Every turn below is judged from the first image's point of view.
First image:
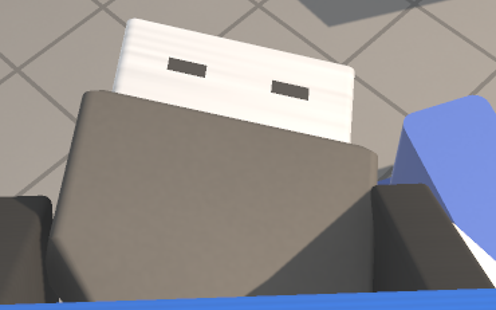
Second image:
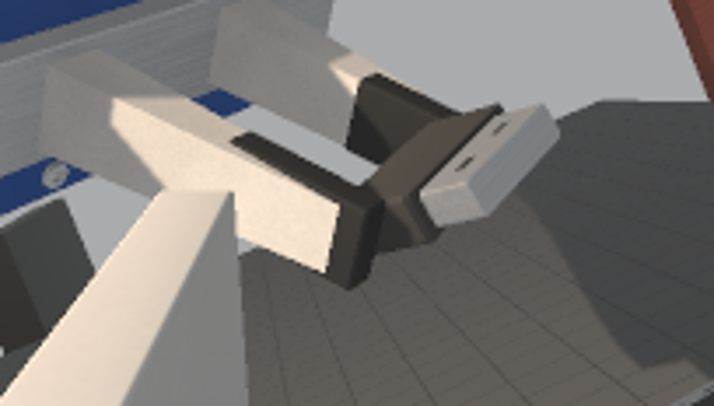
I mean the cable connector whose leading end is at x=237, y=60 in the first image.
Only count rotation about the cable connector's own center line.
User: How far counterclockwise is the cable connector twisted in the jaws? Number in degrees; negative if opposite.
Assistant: -12

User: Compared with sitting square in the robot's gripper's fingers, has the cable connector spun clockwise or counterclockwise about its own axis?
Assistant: clockwise
